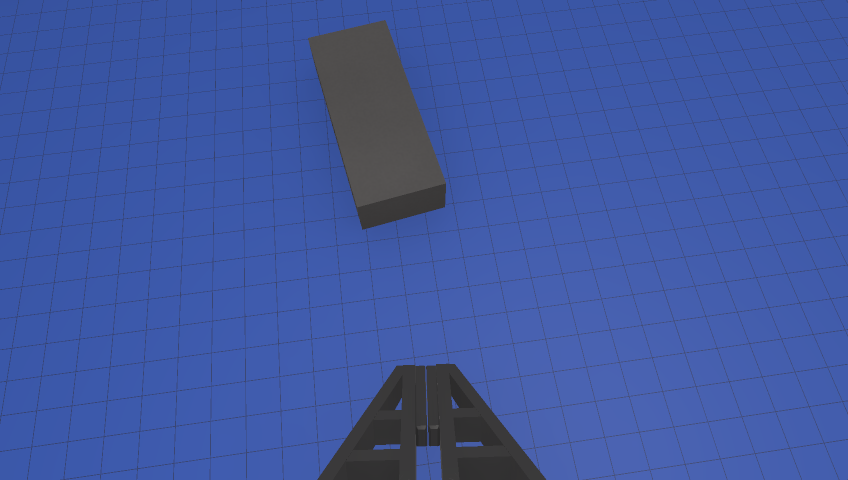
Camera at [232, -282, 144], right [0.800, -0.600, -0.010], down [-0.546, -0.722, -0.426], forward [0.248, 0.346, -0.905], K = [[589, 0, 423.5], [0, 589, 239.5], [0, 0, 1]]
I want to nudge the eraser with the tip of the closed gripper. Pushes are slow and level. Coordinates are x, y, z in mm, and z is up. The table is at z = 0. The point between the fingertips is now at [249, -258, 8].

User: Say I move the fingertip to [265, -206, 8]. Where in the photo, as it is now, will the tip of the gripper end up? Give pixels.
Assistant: [356, 184]

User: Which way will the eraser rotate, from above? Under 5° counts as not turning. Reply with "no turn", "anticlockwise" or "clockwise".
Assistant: clockwise
